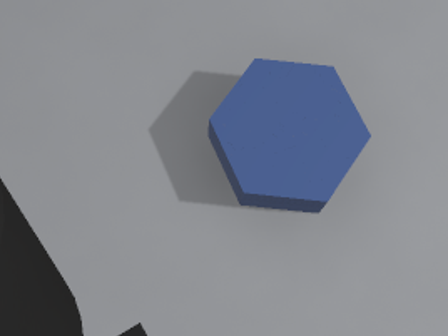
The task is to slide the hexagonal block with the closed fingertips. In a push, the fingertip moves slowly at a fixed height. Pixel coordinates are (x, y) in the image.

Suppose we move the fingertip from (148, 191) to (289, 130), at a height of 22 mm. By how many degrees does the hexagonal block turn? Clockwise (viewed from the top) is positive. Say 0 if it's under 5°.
0
